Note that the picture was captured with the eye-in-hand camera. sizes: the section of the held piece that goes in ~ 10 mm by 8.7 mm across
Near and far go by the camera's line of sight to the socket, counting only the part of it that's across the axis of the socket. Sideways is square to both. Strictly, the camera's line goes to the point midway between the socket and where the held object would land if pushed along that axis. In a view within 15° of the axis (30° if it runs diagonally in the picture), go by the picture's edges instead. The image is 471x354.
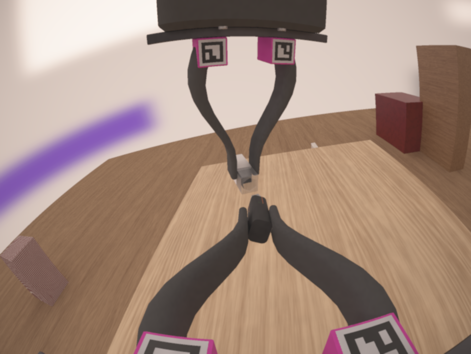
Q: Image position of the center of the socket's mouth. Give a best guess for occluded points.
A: x=249, y=184
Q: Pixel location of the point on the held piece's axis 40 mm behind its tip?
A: x=259, y=223
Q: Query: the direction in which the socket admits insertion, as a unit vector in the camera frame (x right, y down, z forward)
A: [-0.29, -0.49, 0.82]
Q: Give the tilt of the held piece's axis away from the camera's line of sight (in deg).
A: 20 degrees
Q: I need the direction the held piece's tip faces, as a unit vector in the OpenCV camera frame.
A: [0.05, -0.24, 0.97]
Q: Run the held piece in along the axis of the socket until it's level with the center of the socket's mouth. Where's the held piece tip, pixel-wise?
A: x=250, y=189
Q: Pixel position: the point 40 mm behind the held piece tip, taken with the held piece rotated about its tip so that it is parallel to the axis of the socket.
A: x=280, y=237
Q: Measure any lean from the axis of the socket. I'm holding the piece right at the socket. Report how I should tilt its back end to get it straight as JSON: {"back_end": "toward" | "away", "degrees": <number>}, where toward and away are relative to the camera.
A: {"back_end": "away", "degrees": 25}
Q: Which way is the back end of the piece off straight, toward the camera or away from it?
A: Toward the camera, by 25°.
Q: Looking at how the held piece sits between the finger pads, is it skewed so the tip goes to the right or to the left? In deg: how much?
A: 0 degrees
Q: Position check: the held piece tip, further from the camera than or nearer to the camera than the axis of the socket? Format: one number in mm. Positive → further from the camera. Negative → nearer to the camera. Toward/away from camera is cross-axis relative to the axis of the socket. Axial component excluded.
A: 4
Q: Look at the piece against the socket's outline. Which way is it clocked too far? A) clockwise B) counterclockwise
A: A
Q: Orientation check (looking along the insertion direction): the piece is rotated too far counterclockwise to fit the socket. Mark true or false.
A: False
